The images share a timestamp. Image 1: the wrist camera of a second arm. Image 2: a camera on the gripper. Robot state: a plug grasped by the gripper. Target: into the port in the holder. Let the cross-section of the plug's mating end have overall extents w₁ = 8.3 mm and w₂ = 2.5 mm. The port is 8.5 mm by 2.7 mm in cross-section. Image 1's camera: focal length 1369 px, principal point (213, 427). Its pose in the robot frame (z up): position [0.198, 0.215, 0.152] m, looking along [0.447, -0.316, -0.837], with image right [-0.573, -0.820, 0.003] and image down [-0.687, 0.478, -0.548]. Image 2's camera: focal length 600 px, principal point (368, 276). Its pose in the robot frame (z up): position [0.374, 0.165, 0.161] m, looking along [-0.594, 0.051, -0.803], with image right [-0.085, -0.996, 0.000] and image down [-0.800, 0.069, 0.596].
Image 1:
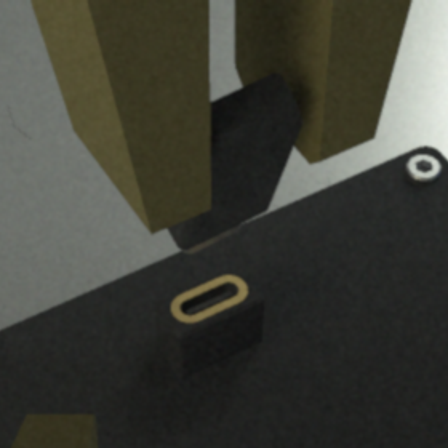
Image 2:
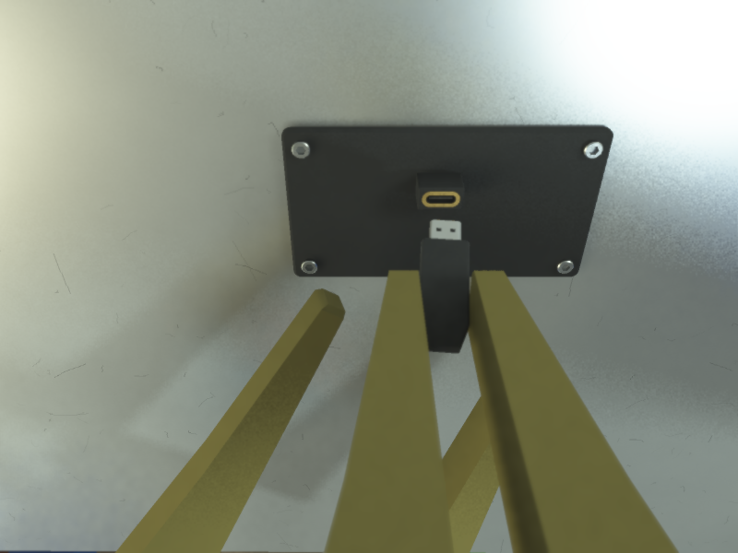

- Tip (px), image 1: (209, 234)
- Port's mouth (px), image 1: (209, 298)
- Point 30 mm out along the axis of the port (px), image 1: (209, 130)
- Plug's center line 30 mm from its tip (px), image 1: (240, 132)
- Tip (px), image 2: (445, 222)
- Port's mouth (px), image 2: (440, 199)
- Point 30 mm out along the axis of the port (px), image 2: (452, 260)
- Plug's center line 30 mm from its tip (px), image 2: (442, 323)
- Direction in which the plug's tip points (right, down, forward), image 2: [0.09, -0.85, 0.53]
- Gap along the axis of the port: 13 mm
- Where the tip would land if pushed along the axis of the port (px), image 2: (441, 199)
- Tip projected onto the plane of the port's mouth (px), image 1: (209, 298)

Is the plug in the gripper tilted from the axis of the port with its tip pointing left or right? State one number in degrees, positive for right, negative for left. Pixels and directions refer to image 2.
10

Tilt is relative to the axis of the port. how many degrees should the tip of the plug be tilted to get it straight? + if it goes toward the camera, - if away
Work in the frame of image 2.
-20°

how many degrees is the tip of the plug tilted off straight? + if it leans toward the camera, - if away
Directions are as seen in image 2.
+20°

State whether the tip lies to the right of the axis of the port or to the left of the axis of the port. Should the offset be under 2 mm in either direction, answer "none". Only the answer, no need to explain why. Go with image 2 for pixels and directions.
none

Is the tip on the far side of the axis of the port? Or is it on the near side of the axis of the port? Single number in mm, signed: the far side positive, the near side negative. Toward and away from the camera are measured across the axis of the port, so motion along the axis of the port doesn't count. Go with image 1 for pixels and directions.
0

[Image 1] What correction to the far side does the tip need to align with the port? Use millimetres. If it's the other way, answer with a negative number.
0
